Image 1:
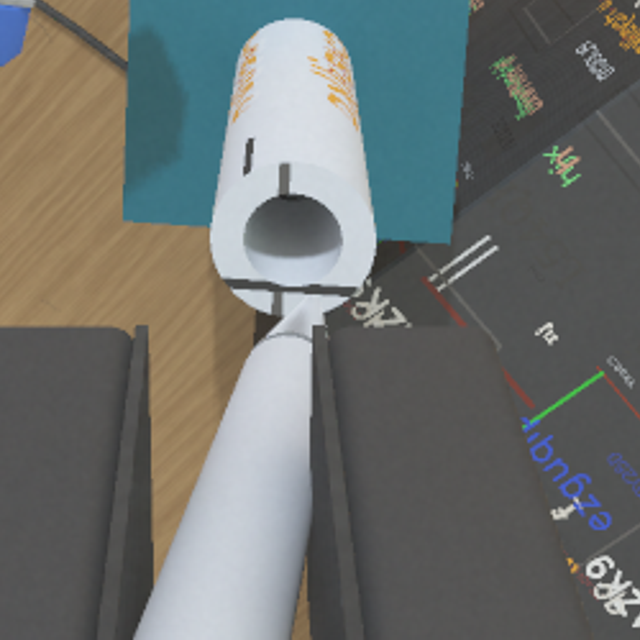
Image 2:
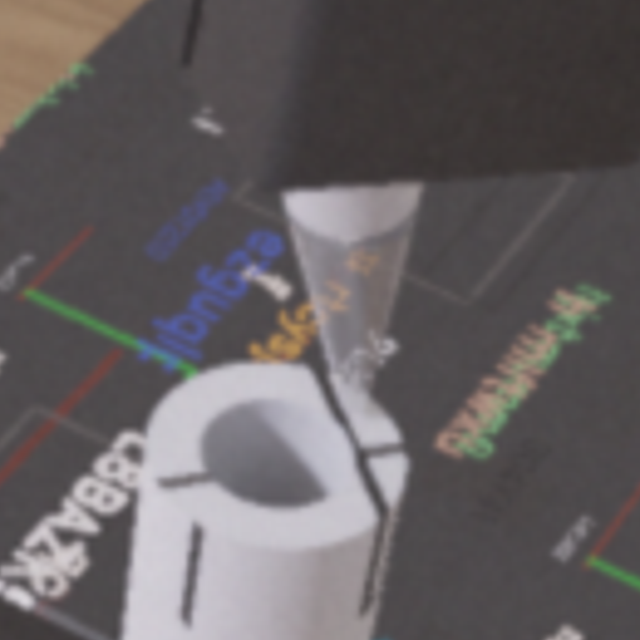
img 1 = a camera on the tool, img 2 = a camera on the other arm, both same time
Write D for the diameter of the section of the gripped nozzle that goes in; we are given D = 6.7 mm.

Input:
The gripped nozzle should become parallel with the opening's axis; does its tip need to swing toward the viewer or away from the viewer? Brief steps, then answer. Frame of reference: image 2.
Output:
If it were straight, the gripped nozzle would be seen about 47° from end-on
It's seen about 36° from end-on
Its rear end leans 47 - 36 = 11° toward the viewer, so its tip points away from the viewer
So: Toward
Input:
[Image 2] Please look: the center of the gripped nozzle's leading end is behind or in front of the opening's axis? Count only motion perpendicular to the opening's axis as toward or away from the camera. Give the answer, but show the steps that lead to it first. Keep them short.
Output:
Image 2: tip at (354,403), opening at (275,453)
Image 1: tip at (312,302), opening at (292,240)
Let g be the gap along the axis, d the offset away from image 2's camera, and s the offset to the right in image 2
s ≈ 3.8 mm
In image 2 it looks 3.4 mm out along the axis: 0.71 g + 0.7 d - 0.01 s = 3.4
In image 1 it looks 1.8 mm across the axis (right is positive): 0.88 d - 0.47 s = 1.8
Solving: g = 0.8 mm, d = 4.1 mm
So: Behind
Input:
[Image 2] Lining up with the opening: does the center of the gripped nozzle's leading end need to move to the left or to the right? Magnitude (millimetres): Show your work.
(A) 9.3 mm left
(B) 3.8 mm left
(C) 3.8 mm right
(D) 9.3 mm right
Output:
Tip at (354,403), opening at (275,453)
Gap along the axis ≈ 0.9 mm
Pushed straight in, it lands at (351,414)
Its miss has a component of 68.1 px to the right
Scale that way ≈ 18.12 px/mm
Offset = 68.1 / 18.12 = 3.8 mm
So: B
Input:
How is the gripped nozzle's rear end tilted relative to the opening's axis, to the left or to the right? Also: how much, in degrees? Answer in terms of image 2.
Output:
7 degrees left
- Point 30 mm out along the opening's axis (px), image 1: (290,468)
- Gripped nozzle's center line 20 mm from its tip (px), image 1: (285,394)
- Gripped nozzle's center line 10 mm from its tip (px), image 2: (352,290)
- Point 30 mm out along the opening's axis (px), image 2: (350,1)
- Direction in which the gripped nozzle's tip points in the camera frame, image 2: [0.11, 0.52, 0.85]
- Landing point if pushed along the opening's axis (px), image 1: (312,297)
